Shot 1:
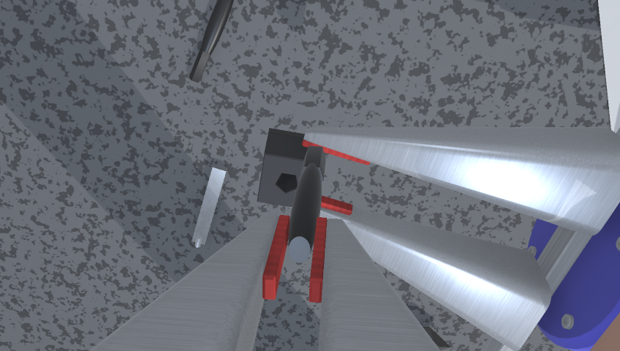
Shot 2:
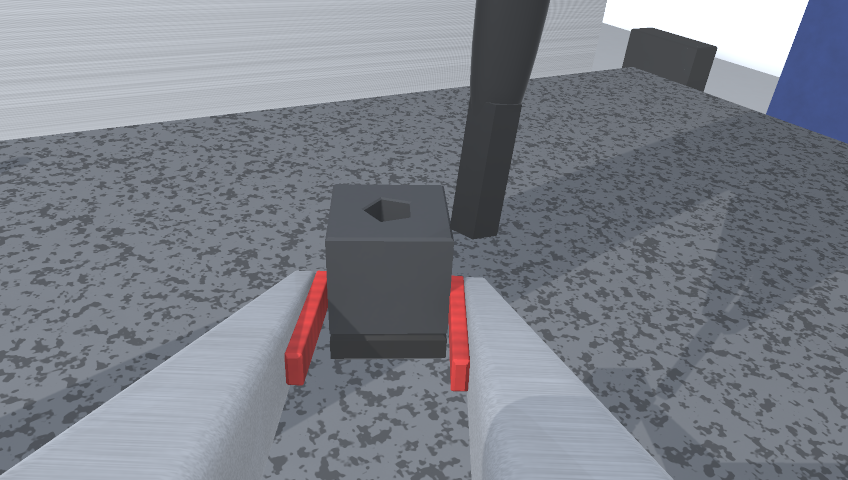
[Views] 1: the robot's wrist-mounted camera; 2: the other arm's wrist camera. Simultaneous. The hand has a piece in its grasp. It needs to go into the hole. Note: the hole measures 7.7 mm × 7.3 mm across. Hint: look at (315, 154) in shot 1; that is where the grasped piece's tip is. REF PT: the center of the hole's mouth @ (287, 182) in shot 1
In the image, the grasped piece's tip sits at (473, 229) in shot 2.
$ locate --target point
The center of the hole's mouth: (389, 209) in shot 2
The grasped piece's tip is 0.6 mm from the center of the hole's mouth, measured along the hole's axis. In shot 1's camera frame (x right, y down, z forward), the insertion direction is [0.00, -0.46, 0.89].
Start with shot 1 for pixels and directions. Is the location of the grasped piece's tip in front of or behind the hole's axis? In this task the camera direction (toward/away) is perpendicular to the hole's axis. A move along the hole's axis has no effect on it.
In front

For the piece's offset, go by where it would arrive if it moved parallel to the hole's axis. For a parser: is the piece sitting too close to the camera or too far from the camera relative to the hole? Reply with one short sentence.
It is too close to the camera.

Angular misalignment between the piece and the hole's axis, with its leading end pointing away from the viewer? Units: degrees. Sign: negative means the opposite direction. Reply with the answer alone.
6

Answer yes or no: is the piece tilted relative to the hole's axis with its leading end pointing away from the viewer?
Yes

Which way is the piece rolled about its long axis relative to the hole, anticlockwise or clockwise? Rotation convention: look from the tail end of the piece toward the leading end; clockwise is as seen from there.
Anticlockwise

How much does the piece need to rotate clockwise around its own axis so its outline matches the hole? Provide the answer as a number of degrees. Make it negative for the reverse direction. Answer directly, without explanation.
9

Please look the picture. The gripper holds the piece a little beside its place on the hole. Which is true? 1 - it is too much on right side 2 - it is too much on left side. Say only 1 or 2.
1

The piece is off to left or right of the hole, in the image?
Right

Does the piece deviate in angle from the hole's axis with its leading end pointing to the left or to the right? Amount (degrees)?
4 degrees right

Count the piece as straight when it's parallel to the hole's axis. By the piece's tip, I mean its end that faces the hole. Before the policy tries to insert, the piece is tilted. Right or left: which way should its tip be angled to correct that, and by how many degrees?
Left, 4 degrees
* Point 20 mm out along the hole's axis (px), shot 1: (284, 214)
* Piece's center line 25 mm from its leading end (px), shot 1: (310, 184)
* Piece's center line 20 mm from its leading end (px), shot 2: (496, 95)
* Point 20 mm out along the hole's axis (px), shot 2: (390, 83)
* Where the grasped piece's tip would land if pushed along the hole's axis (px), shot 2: (473, 232)
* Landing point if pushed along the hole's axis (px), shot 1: (315, 153)
